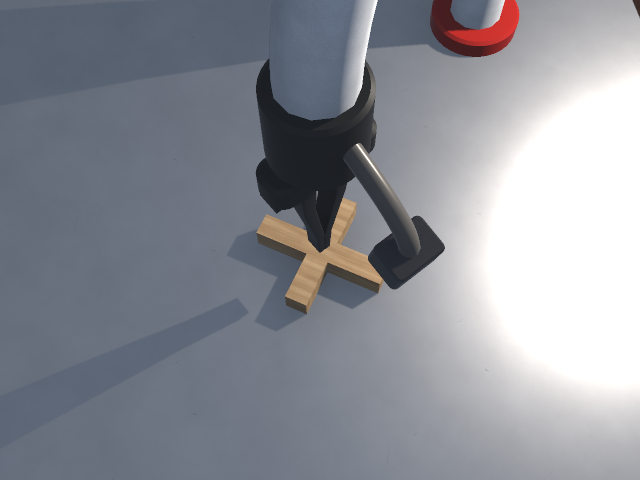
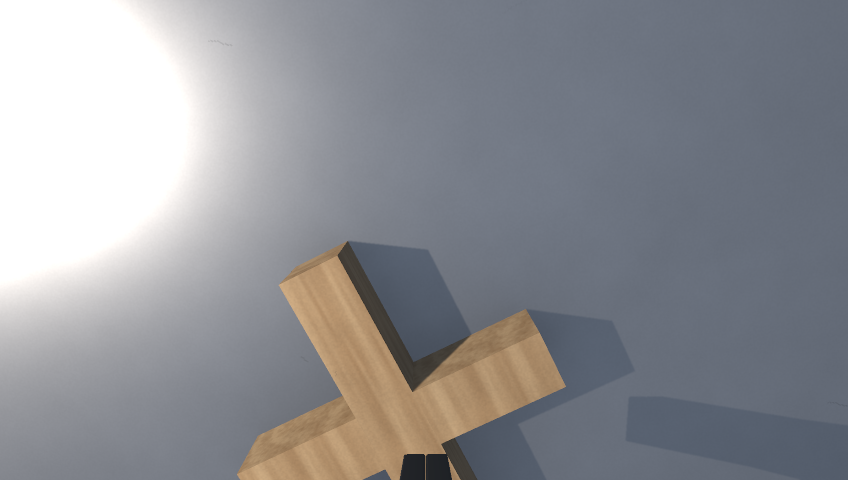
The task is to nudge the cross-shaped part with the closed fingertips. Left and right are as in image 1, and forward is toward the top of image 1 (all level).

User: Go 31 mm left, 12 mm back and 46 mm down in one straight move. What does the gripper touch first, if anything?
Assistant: The cross-shaped part
